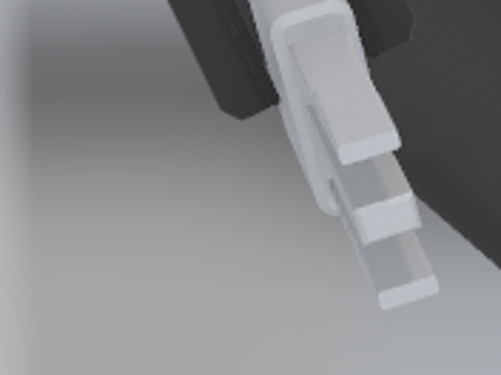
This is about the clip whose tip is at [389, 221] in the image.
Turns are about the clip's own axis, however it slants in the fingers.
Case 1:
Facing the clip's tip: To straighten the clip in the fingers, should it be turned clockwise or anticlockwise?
Anticlockwise
